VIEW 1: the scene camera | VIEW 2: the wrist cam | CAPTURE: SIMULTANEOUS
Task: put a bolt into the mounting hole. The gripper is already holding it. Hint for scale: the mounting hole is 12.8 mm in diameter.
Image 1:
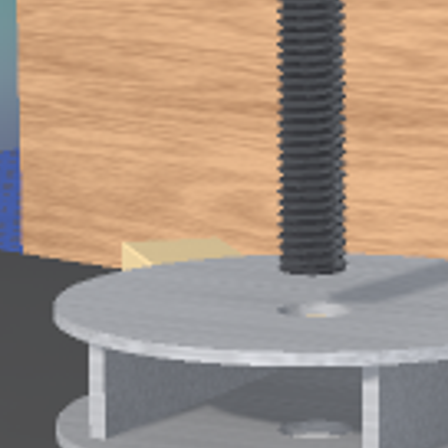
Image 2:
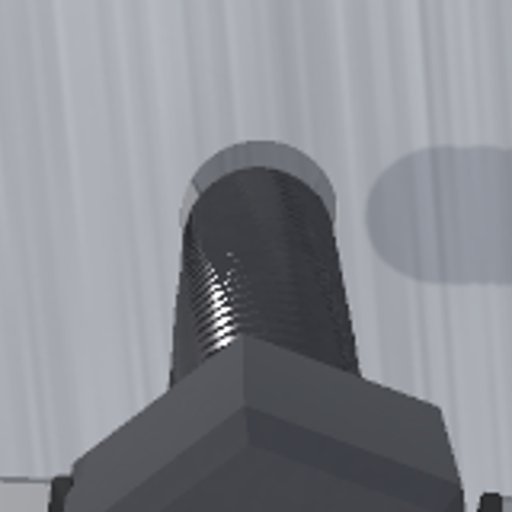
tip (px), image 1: (312,269)
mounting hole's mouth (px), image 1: (315,310)
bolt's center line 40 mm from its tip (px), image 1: (311,35)
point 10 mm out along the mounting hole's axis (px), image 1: (314,252)
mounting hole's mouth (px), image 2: (259,216)
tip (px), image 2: (258,237)
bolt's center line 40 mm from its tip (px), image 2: (267,429)
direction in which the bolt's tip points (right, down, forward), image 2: [-0.08, -0.14, 0.99]
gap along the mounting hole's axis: 7.0 mm
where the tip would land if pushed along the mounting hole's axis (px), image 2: (256,213)
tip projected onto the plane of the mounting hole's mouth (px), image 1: (312,310)
